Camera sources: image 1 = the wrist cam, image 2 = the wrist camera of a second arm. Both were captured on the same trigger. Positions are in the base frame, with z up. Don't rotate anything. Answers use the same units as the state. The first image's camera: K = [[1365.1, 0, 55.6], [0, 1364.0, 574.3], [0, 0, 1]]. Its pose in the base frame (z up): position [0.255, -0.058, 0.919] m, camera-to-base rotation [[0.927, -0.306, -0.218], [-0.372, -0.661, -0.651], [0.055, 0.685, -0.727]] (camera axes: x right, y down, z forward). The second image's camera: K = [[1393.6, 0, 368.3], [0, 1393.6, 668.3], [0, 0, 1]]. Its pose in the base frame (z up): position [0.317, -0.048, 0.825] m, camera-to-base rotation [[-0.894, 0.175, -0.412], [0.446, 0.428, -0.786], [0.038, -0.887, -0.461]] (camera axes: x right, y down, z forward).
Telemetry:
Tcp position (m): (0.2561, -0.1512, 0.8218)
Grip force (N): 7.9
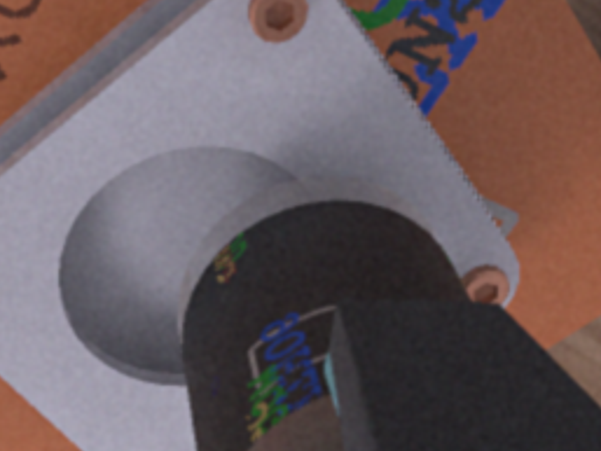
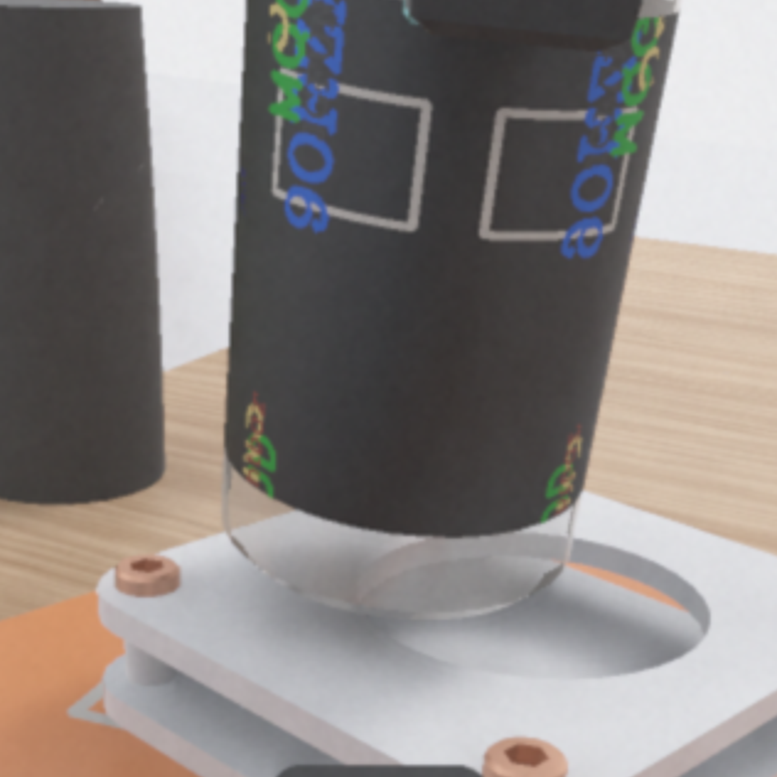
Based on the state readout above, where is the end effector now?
(0.2561, -0.1512, 0.8218)
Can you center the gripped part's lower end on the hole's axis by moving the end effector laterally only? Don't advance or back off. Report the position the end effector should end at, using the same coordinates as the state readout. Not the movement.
(0.2436, -0.1455, 0.8218)
